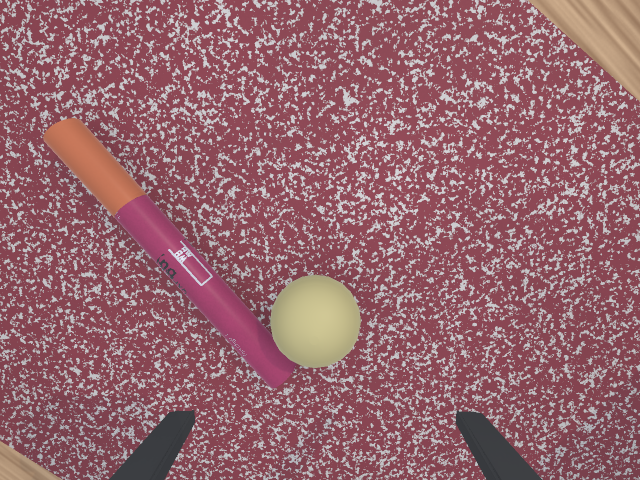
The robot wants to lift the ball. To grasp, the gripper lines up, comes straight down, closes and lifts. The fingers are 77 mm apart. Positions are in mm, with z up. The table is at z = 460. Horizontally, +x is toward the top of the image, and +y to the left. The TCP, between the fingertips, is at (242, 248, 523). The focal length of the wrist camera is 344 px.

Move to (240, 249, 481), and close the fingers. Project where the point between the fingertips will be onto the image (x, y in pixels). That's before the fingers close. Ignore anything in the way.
(323, 353)

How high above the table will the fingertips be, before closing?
21 mm

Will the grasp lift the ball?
No

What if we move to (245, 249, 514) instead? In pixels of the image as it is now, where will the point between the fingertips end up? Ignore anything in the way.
(324, 386)

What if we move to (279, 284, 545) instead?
(160, 329)
